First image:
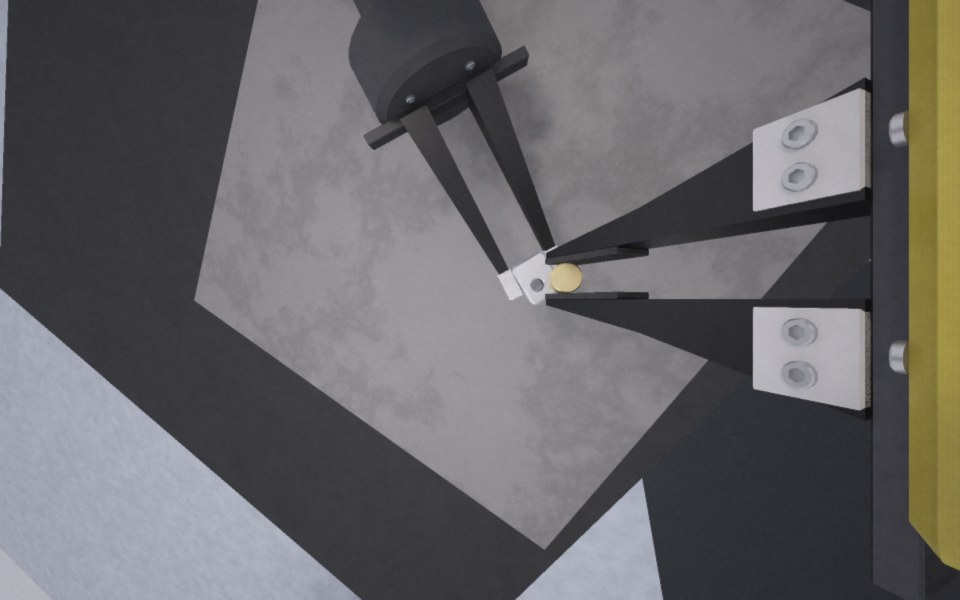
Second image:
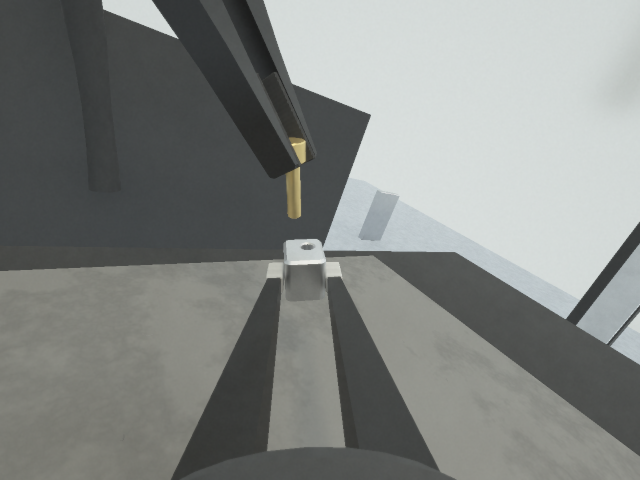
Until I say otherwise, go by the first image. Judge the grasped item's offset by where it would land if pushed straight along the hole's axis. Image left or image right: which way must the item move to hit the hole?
Image left
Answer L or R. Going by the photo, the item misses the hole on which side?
R
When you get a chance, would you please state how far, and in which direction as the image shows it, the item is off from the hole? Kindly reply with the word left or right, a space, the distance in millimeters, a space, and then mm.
right 7.0 mm
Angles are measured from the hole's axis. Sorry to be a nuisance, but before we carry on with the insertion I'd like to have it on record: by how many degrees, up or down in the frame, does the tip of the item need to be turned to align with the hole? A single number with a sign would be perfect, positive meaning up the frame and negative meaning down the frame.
+3.6°
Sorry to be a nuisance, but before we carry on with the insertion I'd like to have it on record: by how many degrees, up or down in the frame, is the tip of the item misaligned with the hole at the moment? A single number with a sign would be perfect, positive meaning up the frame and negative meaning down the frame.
-3.6°
